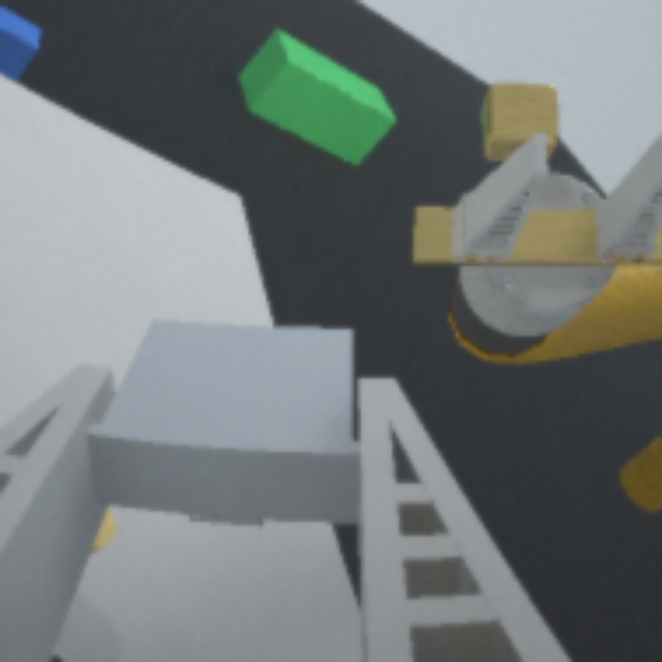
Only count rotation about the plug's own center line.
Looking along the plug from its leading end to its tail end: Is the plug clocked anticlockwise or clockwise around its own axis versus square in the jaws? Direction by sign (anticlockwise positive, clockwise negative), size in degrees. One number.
1

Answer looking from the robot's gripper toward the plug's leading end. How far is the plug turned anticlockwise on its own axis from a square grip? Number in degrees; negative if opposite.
-1
